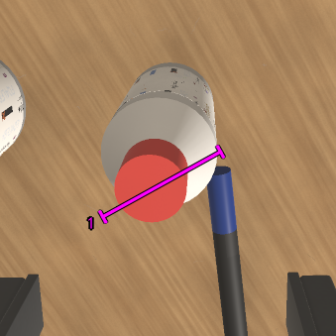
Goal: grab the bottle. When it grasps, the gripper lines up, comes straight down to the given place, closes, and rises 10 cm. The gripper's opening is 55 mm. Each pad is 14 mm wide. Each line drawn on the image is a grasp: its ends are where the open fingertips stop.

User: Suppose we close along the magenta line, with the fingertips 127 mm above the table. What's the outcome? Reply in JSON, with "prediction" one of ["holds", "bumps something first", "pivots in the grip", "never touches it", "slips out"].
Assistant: {"prediction": "holds"}
